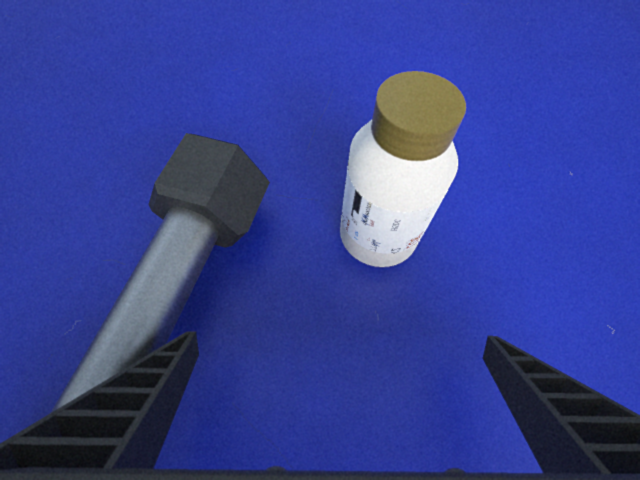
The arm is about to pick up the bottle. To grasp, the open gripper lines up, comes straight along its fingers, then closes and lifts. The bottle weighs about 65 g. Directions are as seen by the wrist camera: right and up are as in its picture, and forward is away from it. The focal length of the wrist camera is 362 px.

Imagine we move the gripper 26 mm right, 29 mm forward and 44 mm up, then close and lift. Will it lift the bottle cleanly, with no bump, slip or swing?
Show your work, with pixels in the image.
Open fingertips: (275, 227) and (512, 231)
Their height above the table: 20 mm
Way in: clear.
The fingers overlap it by 17 mm from their tips.
Width at the pads: 36 mm
Once gripped, the pads press on it about 25° from head-on.
Weight: about 65 g
Center of mass: (392, 188)
The pads can hold that.
Answer: Yes.
